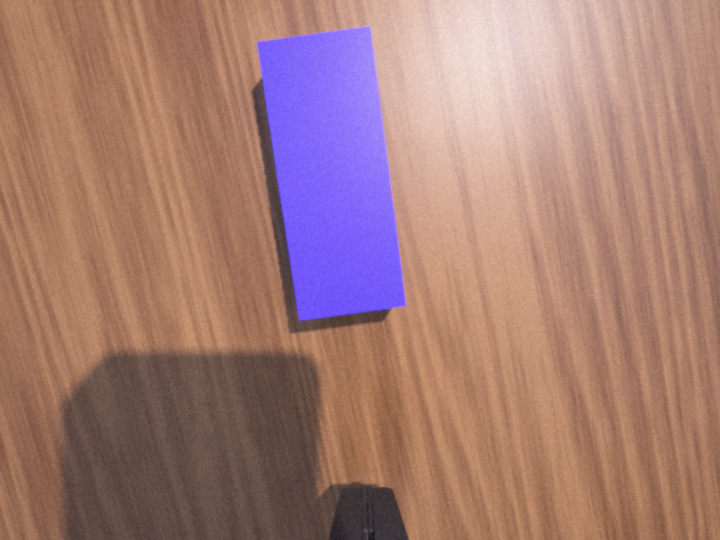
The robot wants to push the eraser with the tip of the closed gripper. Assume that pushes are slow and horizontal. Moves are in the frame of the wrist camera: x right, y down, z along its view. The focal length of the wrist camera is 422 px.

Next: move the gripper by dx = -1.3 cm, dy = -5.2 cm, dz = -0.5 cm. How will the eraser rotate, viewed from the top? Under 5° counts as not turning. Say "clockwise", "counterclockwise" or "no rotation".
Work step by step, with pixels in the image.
The push goes from (366, 497) to (305, 271).
In the image, it goes mostly up.
The center of mass is at (335, 181).
The push's line passes left of the center of mass.
Pushing up, left of the center of mass, turns it clockwise.
Answer: clockwise

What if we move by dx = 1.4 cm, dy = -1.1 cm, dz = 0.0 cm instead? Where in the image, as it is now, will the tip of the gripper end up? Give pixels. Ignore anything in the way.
(426, 451)
